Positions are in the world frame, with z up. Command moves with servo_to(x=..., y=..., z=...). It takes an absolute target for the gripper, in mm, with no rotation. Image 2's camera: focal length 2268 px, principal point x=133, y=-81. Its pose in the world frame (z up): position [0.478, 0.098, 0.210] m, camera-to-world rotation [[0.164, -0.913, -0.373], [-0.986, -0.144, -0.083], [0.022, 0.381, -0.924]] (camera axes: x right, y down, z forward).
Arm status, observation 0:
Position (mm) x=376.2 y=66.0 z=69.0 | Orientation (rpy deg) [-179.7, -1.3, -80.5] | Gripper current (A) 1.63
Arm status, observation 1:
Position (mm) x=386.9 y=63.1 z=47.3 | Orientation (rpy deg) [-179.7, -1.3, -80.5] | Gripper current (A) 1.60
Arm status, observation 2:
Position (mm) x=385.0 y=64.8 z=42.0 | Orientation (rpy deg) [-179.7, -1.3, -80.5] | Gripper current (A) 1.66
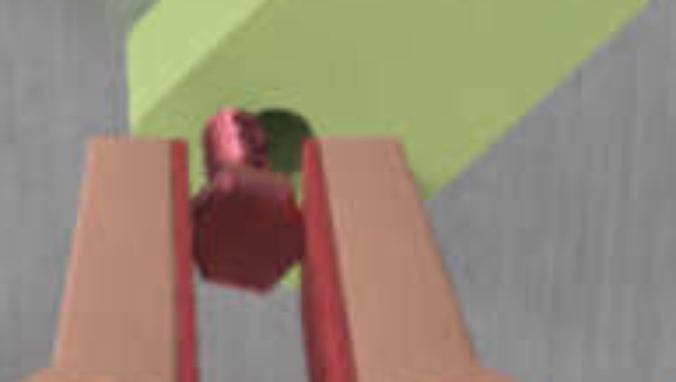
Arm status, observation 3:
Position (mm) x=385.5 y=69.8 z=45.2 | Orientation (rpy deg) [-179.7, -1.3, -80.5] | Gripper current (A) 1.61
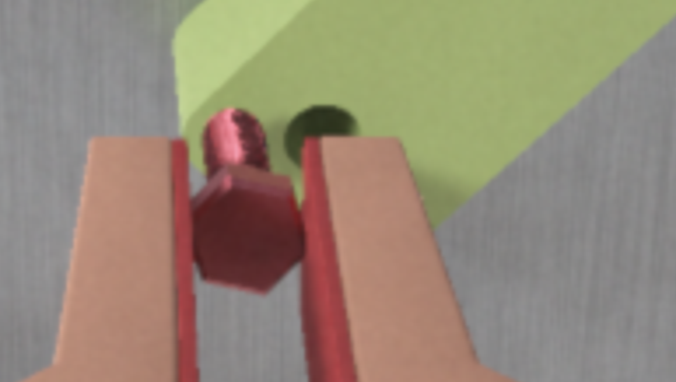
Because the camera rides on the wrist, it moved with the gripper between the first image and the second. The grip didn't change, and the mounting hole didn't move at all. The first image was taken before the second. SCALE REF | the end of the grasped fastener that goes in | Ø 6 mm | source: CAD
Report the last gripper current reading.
1.61 A
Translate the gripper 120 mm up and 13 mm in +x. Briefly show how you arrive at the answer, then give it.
Now at x=385.5 y=69.8 z=45.2
Move by x=13.0 y=0.0 z=120.0
x: 385.5 + 13.0 = 398.5
y: 69.8 + 0.0 = 69.8
z: 45.2 + 120.0 = 165.2
Answer: servo_to(x=398.5, y=69.8, z=165.2)
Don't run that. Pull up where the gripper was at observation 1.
x=386.9 y=63.1 z=47.3
